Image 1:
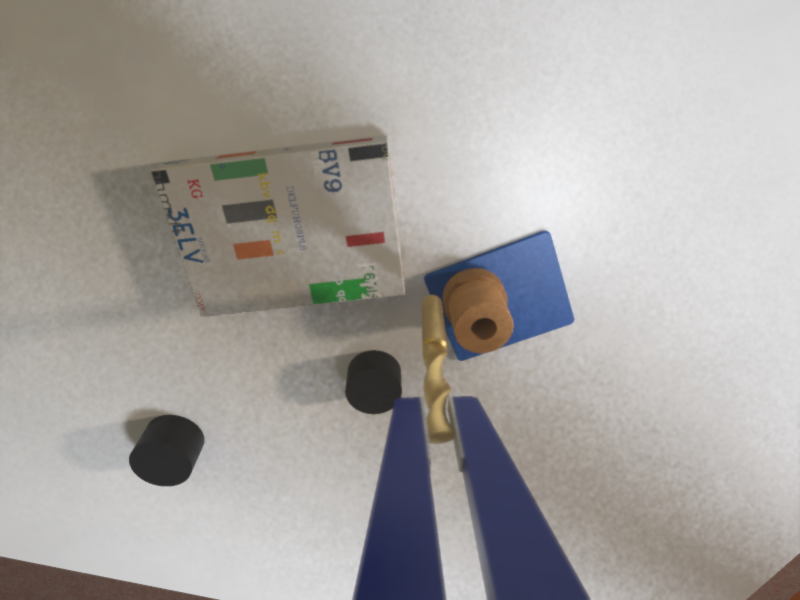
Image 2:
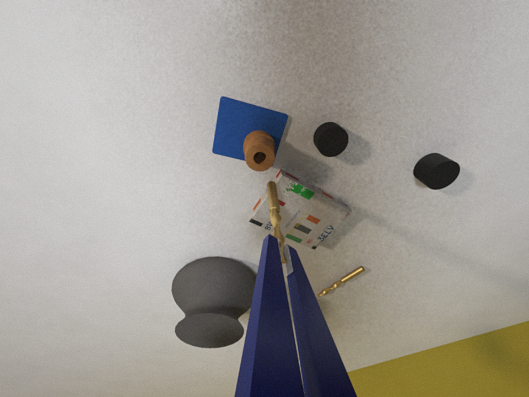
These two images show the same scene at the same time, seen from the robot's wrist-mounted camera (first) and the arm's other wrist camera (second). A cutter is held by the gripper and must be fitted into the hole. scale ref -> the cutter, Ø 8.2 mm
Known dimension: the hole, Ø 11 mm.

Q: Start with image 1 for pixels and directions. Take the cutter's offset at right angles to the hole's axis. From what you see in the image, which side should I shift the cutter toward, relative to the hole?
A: The right

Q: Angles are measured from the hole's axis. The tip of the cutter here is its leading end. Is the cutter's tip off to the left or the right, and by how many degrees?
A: The right, 2°

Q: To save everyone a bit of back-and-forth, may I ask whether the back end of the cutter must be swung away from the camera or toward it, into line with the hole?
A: Away

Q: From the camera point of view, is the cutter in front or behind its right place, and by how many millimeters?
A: In front, 18.7 mm

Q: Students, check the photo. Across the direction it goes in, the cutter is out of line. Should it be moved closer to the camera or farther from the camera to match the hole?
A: Farther
